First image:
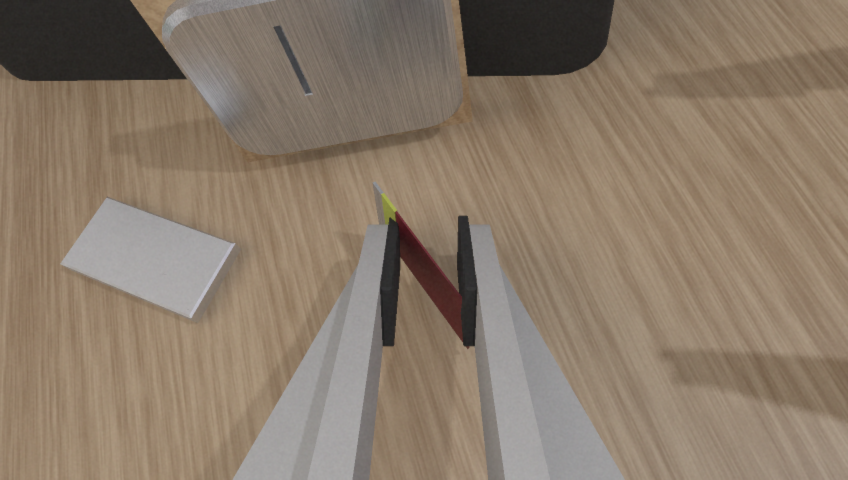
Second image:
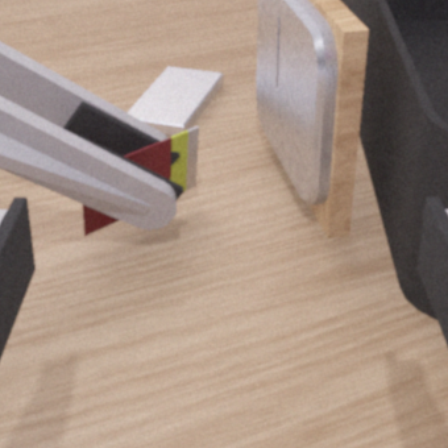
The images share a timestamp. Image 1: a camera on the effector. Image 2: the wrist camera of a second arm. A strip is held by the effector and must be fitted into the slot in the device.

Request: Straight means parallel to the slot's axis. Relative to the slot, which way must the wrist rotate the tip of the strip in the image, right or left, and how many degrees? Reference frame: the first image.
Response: Right, 26 degrees
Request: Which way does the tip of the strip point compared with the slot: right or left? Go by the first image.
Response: Left
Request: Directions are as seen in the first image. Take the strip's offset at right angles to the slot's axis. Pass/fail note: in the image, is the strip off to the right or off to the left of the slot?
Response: Off to the right
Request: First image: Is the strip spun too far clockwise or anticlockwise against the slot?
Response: clockwise
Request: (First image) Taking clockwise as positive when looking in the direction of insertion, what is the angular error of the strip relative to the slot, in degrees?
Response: 8°
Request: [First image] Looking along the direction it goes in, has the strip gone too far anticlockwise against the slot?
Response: No
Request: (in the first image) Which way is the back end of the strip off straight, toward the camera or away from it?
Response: Toward the camera, by 5°.
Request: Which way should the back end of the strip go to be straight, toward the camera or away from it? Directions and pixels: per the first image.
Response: Away from the camera, by 5°.
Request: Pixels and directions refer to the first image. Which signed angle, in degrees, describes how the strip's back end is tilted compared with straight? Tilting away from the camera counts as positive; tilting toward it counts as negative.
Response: -5°
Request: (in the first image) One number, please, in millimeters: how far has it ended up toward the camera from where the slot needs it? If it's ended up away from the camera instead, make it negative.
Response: -21.9 mm
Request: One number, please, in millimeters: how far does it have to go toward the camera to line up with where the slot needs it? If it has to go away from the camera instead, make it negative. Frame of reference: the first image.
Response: +21.9 mm
